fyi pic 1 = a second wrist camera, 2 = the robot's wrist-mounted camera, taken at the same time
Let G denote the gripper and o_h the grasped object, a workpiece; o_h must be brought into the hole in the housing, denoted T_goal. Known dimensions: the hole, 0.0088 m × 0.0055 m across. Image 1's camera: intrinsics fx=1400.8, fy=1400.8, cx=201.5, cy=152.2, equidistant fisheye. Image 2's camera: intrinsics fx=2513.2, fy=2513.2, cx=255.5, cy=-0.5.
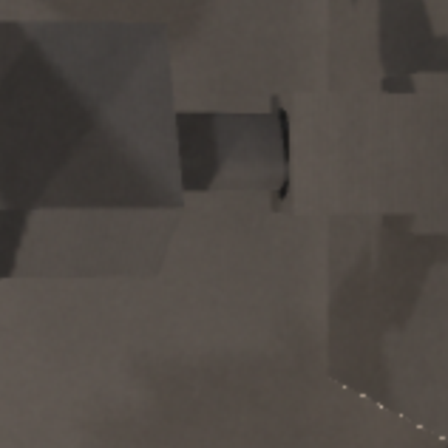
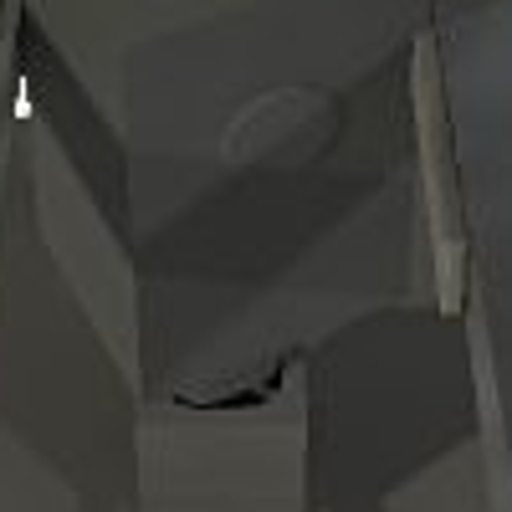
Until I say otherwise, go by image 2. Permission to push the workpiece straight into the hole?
No. Roll the workpiece 27.2° clockwise, as seen from its back end. Then slide it straight in.
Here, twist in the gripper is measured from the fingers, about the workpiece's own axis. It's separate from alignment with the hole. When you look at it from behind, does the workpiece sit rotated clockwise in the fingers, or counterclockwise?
counterclockwise
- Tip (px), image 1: (278, 151)
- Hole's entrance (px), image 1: (281, 153)
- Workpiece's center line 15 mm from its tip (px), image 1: (129, 151)
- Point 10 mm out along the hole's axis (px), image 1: (183, 153)
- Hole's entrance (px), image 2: (221, 373)
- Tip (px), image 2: (224, 369)
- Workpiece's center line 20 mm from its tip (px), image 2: (220, 185)
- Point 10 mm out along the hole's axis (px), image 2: (219, 286)
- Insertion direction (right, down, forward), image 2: [0.00, 0.70, 0.71]
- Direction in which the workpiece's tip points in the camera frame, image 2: [0.00, 0.71, 0.71]
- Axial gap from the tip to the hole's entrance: 0 mm
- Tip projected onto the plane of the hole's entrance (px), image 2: (224, 372)
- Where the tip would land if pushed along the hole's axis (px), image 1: (281, 151)
